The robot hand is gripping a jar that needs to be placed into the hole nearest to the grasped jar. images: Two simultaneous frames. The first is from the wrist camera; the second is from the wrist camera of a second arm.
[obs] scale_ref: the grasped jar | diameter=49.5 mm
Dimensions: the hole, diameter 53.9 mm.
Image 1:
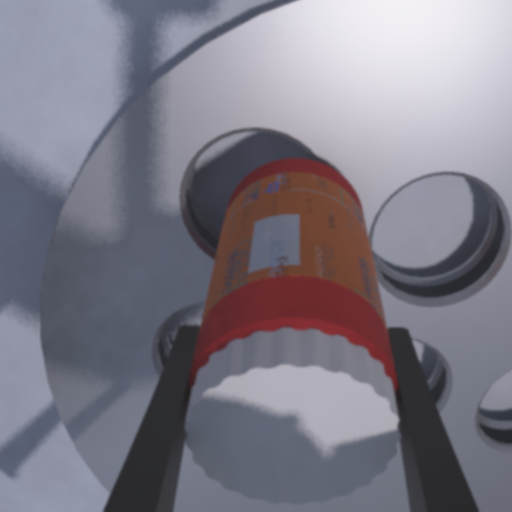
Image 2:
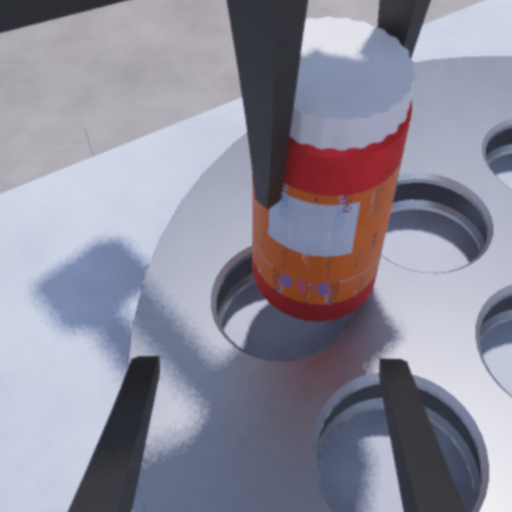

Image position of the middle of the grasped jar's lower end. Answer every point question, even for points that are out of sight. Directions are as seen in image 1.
[294, 219]

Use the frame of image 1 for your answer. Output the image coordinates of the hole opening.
[256, 203]

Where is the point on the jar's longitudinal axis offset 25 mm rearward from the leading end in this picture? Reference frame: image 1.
[294, 254]

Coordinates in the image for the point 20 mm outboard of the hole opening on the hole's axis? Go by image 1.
[252, 223]

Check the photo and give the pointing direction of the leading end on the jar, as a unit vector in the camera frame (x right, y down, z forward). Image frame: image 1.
[0.00, -0.31, 0.95]

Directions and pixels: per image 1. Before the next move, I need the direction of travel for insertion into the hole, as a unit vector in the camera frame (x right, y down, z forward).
[-0.01, -0.21, 0.98]

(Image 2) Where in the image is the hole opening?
[282, 295]

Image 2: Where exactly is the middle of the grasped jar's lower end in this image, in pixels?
[313, 267]

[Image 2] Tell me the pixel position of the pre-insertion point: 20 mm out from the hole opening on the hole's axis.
[281, 263]

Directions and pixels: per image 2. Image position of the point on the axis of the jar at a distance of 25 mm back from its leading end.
[317, 230]

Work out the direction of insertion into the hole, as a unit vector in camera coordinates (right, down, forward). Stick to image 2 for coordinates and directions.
[0.04, 0.77, 0.63]

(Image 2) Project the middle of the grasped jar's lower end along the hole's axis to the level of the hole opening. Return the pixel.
[314, 278]

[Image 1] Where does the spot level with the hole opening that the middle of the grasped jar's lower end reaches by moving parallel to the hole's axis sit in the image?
[294, 212]

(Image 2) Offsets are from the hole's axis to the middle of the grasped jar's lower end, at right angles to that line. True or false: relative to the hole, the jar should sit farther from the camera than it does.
False

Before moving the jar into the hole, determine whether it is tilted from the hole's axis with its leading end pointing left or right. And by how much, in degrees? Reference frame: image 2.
3.7 degrees left

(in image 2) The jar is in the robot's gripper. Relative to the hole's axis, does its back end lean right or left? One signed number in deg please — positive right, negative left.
+3.7

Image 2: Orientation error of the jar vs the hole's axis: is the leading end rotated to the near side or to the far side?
Far side

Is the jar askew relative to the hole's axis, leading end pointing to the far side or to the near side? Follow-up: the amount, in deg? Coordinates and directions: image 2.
4.3 degrees to the far side

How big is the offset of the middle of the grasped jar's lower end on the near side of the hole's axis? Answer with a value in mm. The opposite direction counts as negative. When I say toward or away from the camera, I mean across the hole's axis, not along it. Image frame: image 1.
-2

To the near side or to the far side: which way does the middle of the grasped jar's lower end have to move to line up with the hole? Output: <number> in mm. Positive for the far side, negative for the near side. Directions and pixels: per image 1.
-2

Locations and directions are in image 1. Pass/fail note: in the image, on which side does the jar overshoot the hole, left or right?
Right

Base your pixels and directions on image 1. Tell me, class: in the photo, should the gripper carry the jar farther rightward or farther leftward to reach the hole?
It should carry it farther leftward.
